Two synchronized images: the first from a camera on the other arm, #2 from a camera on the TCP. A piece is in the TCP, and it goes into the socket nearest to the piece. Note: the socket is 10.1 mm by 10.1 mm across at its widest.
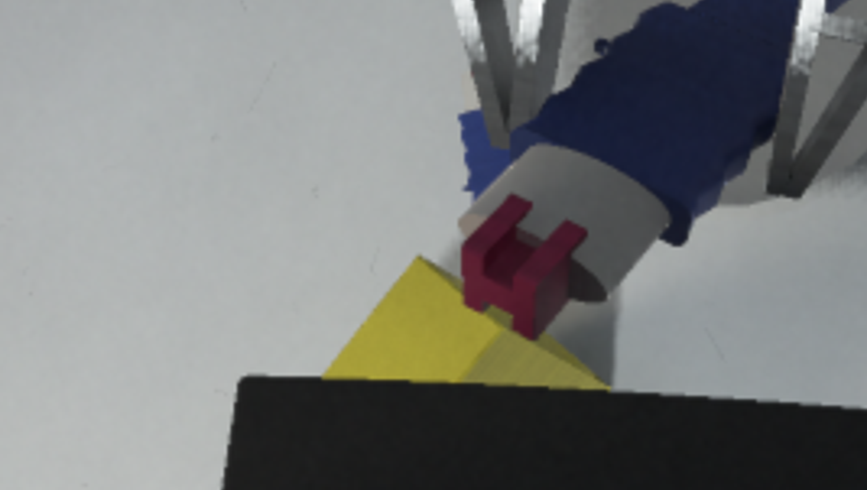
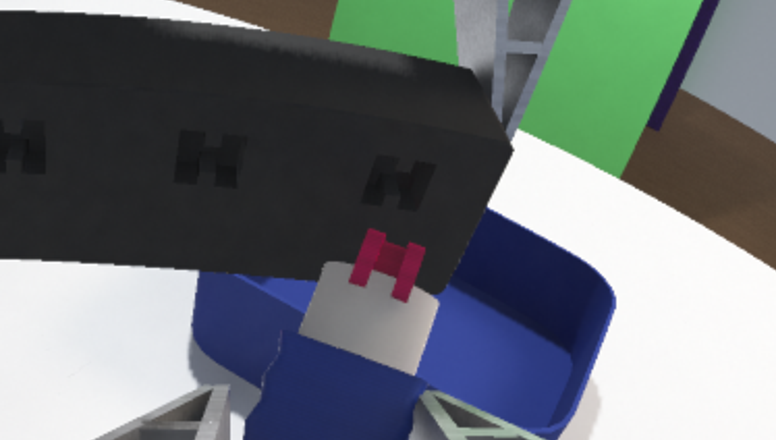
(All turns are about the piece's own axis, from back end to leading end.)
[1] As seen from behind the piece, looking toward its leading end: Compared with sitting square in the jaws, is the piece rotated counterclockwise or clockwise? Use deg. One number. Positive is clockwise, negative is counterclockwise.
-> -3

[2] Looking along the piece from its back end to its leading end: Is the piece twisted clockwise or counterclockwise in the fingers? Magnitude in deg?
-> 3° counterclockwise

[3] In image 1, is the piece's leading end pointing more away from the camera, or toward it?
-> Toward

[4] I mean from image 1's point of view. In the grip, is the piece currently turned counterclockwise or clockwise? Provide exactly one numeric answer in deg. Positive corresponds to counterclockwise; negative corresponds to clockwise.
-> -3
